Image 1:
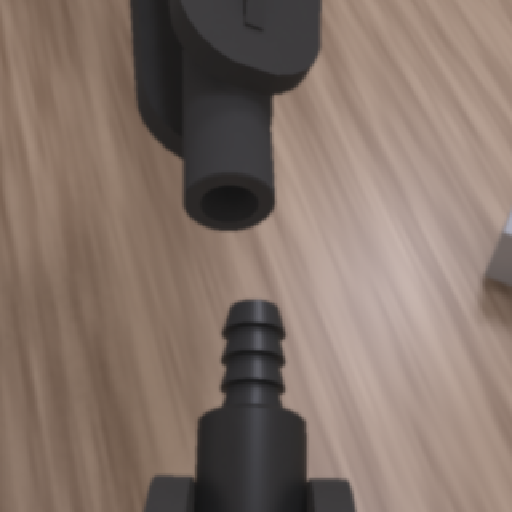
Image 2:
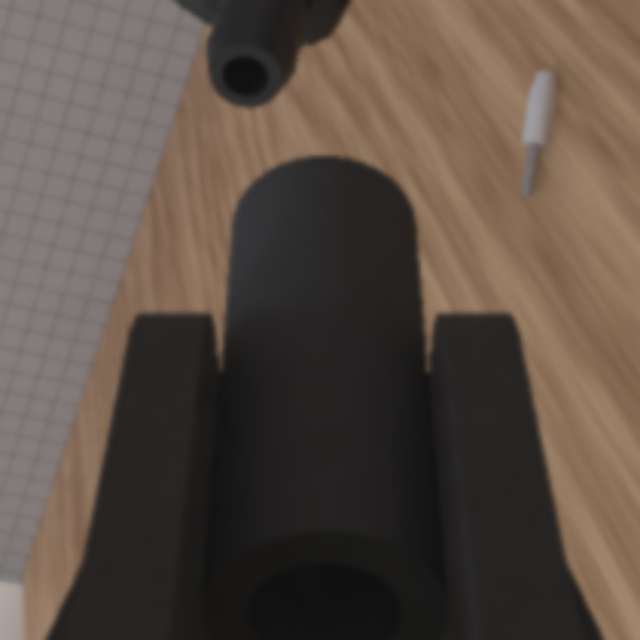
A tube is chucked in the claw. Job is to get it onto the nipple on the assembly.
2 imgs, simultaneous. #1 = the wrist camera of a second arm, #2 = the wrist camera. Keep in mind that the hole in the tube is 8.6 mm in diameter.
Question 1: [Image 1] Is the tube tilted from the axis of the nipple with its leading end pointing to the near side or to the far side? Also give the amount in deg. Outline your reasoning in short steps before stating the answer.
Leading end at (229, 204)
20 mm back along its center line: (226, 102)
If it were straight, that would be at (233, 93)
The difference has a component of 8.7 px to the far side
At about 4.34 px/mm, that's 8.7 / 4.34 = 2.0 mm
Its back end leans asin(2.0 / 20) = 6° that way, so its leading end points to the near side
=> Near side, 6 deg
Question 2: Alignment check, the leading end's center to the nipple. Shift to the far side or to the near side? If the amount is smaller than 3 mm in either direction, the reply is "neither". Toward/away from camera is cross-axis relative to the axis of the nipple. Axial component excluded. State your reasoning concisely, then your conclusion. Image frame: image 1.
Image 1: leading end at (229, 204), nipple at (254, 309)
Image 2: leading end at (324, 228), nipple at (245, 76)
Let g be the gap along the axis, d the offset away from image 1's camera, and s the offset to the right in image 1
s ≈ -3.8 mm
In image 1 it looks 15.3 mm out along the axis: 0.91 g - 0.42 d - 0.01 s = 15.3
In image 2 it looks 8.7 mm across the axis (right is positive): 0.99 d - 0.12 s = 8.7
Solving: g = 20.6 mm, d = 8.3 mm
=> Near side
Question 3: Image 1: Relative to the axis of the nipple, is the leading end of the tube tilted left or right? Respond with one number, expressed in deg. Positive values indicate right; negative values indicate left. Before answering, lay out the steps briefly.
Leading end at (229, 204)
20 mm back along its center line: (226, 102)
If it were straight, that would be at (233, 93)
The difference has a component of 6.4 px left
At about 6.38 px/mm, that's 6.4 / 6.38 = 1.0 mm
Its back end leans asin(1.0 / 20) = 3° that way, so its leading end points right
=> 3
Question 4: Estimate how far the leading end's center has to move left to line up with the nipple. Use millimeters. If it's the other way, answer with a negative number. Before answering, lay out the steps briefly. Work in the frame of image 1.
Leading end at (229, 204), nipple at (254, 309)
Gap along the axis ≈ 20.8 mm
Pushed straight on, it lands at (225, 334)
Its miss has a component of 28.6 px left
Scale that way ≈ 7.5 px/mm
Offset = 28.6 / 7.5 = 3.8 mm
=> -3.8
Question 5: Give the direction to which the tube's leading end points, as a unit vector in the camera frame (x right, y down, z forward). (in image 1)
[0.04, 0.90, -0.43]
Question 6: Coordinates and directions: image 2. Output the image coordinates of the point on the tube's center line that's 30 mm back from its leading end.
(324, 544)
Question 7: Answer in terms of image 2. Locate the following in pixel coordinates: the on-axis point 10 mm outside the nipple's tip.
(226, 142)
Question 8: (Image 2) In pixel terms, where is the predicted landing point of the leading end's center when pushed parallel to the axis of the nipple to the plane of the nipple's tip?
(351, 79)
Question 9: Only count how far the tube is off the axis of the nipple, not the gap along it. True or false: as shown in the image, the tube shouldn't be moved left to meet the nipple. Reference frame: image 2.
False
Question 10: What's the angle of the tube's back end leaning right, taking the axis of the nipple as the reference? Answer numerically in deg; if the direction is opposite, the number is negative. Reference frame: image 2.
6
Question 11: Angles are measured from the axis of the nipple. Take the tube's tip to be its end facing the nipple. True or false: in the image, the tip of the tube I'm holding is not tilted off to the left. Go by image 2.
False
